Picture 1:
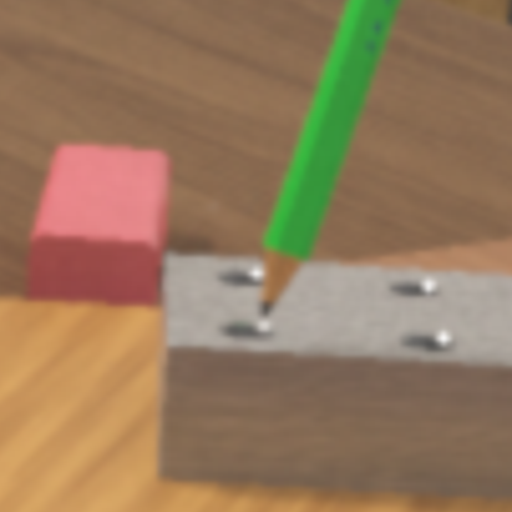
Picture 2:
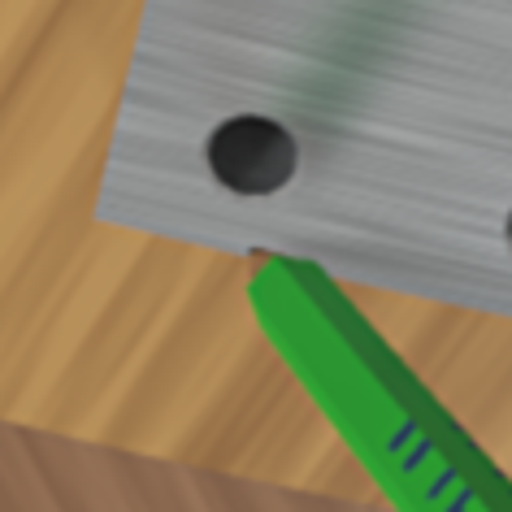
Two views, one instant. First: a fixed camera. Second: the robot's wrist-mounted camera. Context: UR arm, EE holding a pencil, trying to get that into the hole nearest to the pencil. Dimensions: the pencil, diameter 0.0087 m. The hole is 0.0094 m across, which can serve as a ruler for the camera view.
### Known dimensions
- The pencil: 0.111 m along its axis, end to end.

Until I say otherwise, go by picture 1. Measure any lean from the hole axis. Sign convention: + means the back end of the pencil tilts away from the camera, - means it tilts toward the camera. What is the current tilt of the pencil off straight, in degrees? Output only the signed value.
+14.1
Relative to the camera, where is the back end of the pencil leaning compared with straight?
Away from the camera
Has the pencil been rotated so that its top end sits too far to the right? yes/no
yes
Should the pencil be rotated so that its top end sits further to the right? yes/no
no
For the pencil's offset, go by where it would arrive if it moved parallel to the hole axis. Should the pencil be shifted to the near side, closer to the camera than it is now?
No
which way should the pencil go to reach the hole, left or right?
left
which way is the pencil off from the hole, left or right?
right
